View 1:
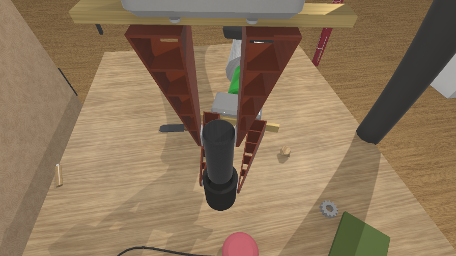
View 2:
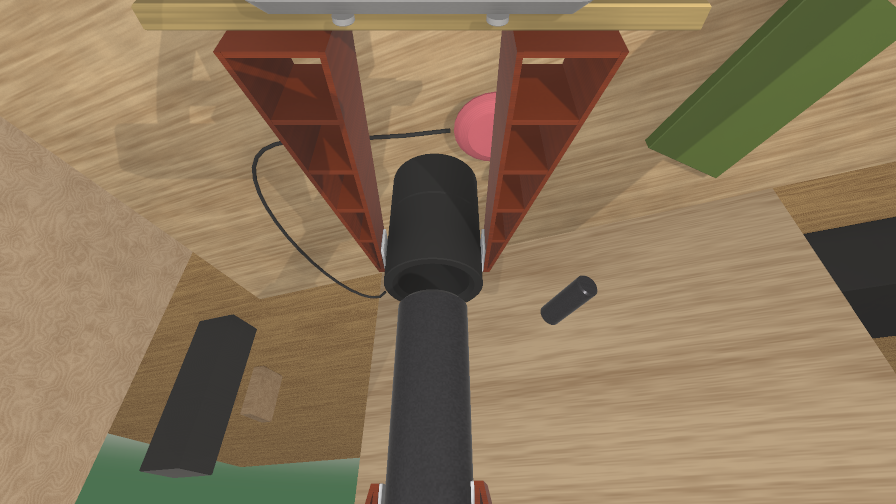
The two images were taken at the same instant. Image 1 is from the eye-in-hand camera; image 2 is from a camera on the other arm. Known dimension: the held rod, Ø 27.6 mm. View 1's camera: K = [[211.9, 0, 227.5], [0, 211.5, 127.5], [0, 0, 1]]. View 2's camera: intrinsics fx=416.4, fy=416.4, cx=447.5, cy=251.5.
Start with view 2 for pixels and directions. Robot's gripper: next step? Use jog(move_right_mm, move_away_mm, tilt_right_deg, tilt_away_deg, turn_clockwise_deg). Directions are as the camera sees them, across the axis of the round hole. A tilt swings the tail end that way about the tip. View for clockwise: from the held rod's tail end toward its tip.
jog(0.1, 0.1, 0, 0, 0)
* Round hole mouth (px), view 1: (220, 176)
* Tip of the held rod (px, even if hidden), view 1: (220, 173)
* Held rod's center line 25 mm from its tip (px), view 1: (219, 162)
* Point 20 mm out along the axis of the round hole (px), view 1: (219, 168)
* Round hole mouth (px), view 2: (433, 286)
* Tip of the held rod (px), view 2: (433, 304)
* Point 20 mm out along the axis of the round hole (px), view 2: (432, 331)
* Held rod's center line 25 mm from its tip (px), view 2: (431, 364)
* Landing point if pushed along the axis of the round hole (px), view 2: (433, 286)
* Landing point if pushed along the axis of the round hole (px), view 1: (220, 176)
